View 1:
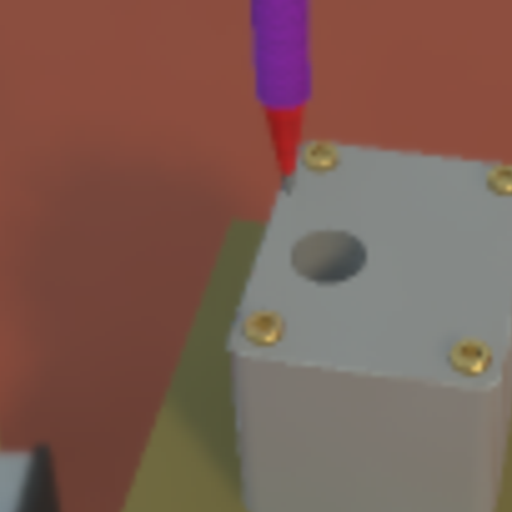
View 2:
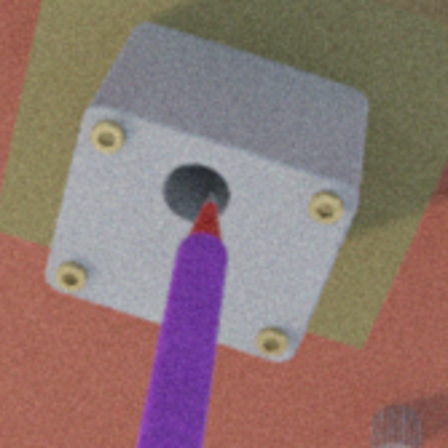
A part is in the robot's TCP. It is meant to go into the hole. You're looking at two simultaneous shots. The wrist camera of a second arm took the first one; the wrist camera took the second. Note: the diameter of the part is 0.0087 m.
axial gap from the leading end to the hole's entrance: 10.3 mm
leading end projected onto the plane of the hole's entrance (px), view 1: (291, 239)
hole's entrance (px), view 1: (328, 256)
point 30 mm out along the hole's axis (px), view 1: (323, 119)

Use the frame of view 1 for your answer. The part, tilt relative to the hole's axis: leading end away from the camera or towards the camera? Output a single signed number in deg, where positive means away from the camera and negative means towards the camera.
-4

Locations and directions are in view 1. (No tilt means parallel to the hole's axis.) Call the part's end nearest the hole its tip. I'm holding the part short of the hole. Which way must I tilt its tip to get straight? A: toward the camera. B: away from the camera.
B
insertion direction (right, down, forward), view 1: [0.01, 0.73, 0.68]
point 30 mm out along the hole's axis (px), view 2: (166, 279)
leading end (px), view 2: (212, 194)
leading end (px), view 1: (288, 194)
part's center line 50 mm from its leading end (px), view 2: (183, 365)
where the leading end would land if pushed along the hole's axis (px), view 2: (220, 167)
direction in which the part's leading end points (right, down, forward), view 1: [0.01, 0.78, 0.63]
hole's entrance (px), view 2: (196, 193)

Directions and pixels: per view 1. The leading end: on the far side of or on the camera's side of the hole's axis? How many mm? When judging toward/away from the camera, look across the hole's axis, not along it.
far side, 4.5 mm

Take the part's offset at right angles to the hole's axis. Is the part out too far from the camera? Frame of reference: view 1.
Yes

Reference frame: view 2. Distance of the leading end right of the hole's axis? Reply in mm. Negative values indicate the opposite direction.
2.8
